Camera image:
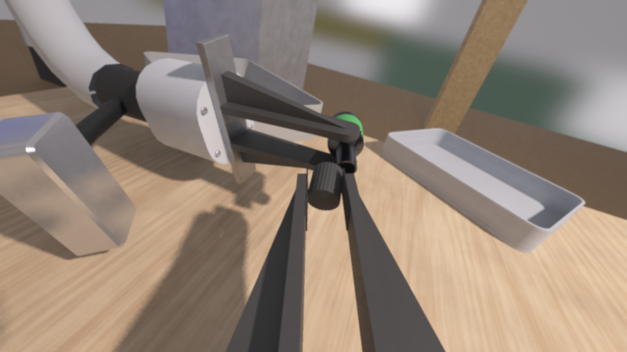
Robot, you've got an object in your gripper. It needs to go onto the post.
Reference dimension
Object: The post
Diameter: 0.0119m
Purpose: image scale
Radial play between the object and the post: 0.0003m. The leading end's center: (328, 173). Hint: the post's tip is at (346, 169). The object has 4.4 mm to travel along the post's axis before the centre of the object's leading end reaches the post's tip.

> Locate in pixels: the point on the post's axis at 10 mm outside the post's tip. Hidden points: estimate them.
(347, 181)
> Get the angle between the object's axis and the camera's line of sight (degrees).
47°
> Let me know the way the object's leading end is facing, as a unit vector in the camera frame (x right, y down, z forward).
[0.18, -0.73, 0.66]
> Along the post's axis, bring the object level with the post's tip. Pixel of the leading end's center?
(328, 167)
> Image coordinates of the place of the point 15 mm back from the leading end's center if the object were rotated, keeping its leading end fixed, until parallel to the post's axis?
(327, 192)
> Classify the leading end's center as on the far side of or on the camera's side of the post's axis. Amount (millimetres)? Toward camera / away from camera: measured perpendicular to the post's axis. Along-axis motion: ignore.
camera's side, 1 mm
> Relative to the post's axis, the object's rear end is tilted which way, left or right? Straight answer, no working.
left
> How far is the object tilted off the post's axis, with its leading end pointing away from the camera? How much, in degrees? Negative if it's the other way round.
-5
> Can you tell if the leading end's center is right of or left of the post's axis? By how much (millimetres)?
left, 10 mm
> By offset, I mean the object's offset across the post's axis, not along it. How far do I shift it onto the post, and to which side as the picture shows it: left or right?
10 mm to the right
